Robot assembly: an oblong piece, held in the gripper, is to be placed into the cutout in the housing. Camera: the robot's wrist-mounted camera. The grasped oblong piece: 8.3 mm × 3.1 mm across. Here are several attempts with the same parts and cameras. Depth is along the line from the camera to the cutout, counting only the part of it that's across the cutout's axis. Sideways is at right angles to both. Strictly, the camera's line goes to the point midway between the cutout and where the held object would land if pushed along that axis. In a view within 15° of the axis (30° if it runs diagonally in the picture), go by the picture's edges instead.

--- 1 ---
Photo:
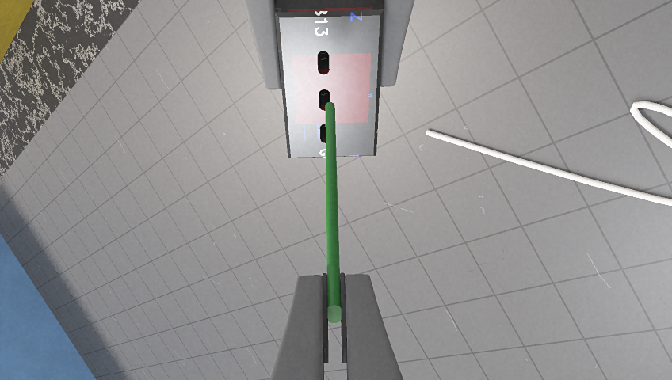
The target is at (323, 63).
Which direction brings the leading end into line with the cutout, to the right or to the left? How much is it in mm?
left, 1.8 mm
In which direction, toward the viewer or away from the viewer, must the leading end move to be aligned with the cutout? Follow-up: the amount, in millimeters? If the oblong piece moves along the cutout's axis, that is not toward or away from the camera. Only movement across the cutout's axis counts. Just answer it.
toward, 3.3 mm
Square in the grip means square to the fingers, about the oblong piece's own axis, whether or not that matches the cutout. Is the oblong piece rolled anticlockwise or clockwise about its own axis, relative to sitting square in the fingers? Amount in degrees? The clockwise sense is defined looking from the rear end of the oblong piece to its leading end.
0°
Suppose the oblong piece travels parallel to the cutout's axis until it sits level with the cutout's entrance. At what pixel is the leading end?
(328, 71)

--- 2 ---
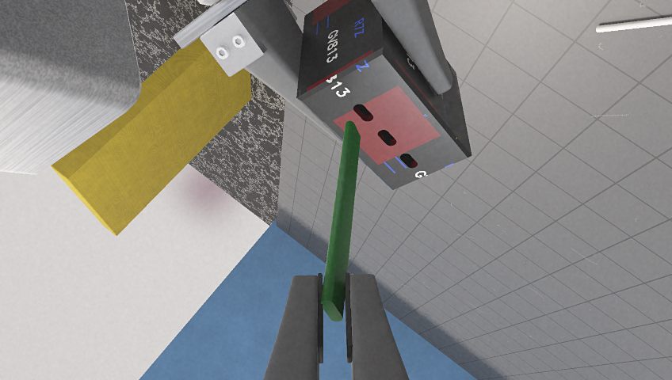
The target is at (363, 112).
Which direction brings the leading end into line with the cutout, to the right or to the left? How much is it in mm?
right, 3.6 mm
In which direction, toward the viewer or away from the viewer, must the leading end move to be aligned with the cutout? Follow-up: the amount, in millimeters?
away, 5.2 mm
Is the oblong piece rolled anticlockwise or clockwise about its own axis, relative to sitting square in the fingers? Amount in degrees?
anticlockwise, 23°
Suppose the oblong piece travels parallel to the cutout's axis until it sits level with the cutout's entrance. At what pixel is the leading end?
(353, 102)

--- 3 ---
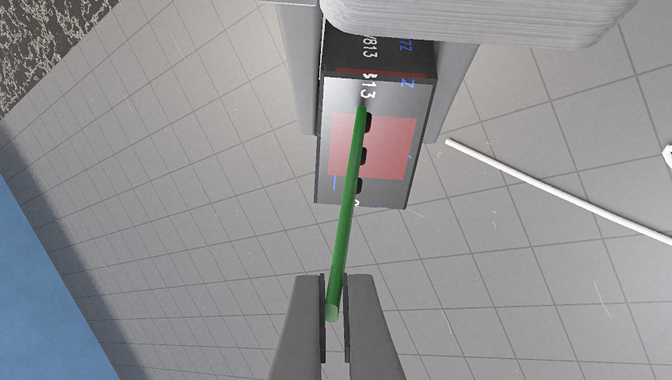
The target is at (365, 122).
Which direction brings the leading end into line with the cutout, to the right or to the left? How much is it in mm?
right, 1.1 mm
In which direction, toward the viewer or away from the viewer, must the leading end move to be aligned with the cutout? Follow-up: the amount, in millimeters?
away, 4.1 mm
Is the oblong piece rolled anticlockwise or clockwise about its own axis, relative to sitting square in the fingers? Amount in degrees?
0°
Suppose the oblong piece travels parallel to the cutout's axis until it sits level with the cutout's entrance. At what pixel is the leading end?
(361, 113)

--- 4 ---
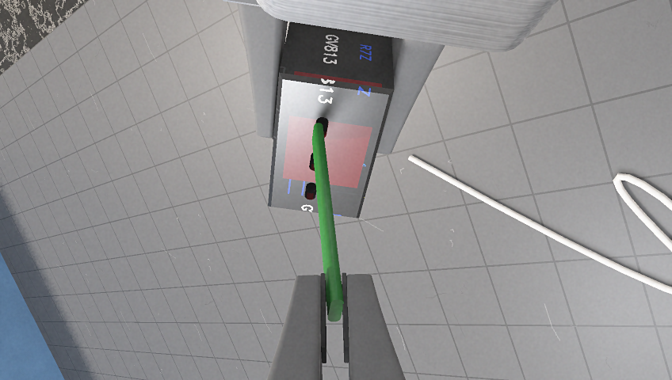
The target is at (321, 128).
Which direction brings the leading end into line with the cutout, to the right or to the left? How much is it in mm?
right, 1.1 mm
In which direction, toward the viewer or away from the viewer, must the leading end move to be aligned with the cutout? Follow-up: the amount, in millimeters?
toward, 1.3 mm
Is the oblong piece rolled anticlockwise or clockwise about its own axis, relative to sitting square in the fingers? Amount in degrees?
clockwise, 8°
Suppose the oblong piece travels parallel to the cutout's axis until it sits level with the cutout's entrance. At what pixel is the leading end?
(317, 130)

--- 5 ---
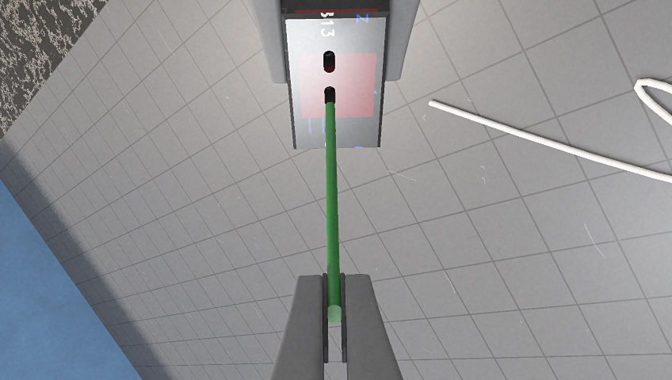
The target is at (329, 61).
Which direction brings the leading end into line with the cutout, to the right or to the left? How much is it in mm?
0.0 mm
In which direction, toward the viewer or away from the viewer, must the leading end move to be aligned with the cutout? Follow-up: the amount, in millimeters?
0.0 mm
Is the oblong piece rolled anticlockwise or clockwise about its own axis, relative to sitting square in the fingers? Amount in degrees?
0°
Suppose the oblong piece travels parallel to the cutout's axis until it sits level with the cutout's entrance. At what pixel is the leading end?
(329, 61)

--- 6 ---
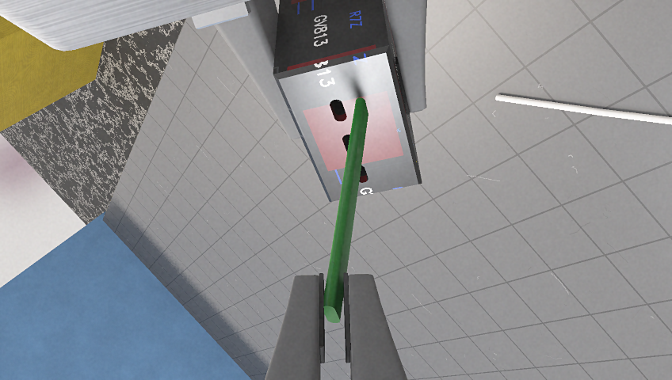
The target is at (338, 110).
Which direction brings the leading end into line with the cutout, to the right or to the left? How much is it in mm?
left, 7.6 mm
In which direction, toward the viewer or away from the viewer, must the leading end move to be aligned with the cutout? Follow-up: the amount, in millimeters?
away, 1.7 mm
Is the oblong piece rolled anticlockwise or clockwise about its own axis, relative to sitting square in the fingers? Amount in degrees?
anticlockwise, 13°
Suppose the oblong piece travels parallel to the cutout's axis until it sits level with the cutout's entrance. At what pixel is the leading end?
(361, 104)

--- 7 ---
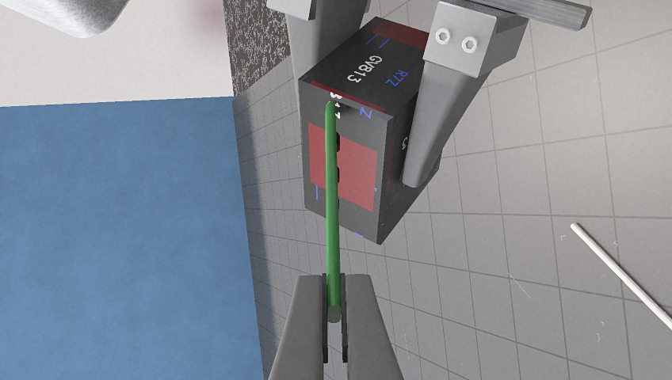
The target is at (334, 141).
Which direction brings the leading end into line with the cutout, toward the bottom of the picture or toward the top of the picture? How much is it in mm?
down, 7.9 mm
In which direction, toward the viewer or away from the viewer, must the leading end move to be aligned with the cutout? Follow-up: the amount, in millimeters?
away, 11.0 mm
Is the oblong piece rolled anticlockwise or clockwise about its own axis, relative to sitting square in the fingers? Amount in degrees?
clockwise, 3°
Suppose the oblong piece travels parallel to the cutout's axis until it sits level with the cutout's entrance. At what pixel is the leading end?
(333, 108)

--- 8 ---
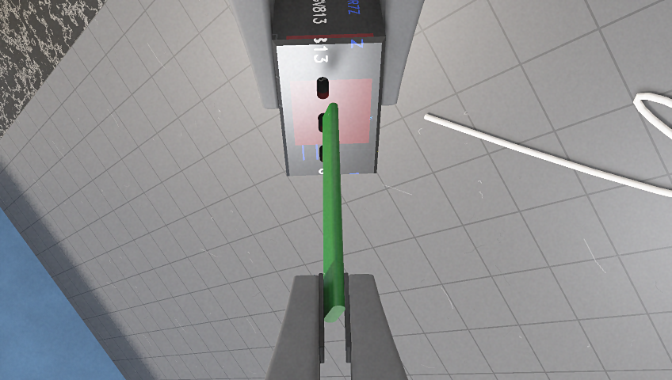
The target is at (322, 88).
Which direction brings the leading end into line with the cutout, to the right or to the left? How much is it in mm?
left, 2.1 mm
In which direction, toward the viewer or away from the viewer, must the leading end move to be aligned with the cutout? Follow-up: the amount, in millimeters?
away, 0.7 mm
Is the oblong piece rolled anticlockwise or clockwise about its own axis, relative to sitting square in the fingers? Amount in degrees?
clockwise, 22°
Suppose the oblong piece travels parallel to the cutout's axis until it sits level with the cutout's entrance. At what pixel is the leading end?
(329, 86)
